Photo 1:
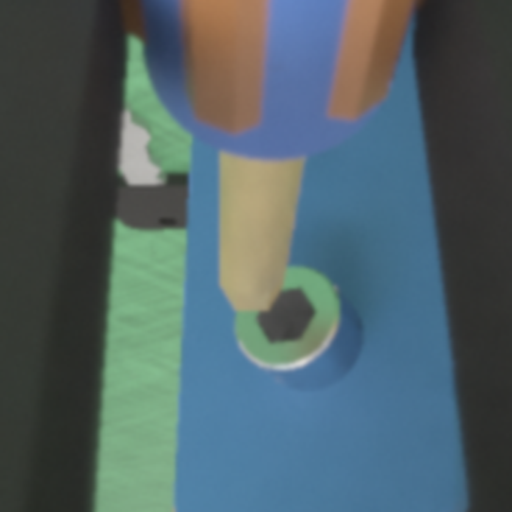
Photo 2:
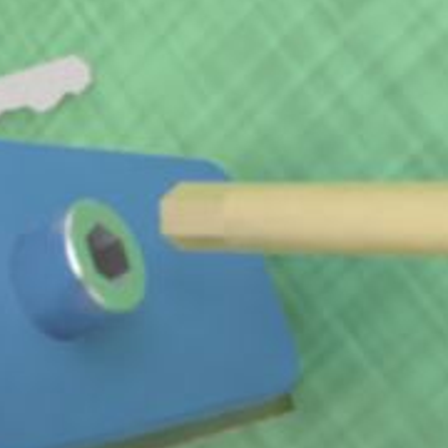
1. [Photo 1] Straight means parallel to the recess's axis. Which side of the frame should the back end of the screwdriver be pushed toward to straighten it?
Left
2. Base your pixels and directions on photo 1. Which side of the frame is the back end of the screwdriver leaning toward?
Right
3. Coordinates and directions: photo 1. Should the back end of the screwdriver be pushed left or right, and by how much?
Left, 23.0°
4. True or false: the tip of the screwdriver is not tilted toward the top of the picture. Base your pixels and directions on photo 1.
False
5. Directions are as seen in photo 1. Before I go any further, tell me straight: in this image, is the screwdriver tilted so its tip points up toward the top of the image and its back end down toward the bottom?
Yes
